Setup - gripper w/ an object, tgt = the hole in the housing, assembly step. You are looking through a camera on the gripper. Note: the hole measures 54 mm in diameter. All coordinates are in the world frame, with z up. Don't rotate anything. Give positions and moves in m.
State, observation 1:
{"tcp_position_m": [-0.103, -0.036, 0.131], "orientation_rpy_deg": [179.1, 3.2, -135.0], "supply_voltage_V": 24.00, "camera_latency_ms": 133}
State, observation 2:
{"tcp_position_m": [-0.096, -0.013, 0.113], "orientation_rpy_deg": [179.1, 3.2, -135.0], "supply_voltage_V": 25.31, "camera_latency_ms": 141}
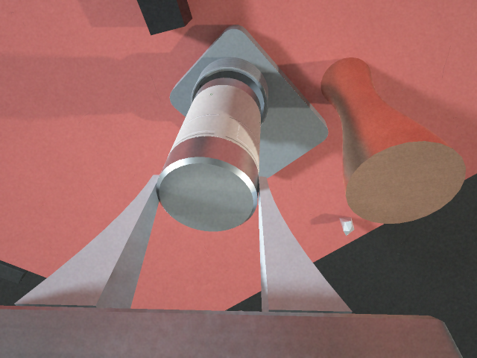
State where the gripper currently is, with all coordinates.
[-0.096, -0.013, 0.113]

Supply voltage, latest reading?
25.31 V

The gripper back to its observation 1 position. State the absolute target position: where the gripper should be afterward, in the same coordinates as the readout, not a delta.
[-0.103, -0.036, 0.131]

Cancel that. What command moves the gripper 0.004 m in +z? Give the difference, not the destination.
[0.000, 0.000, 0.004]
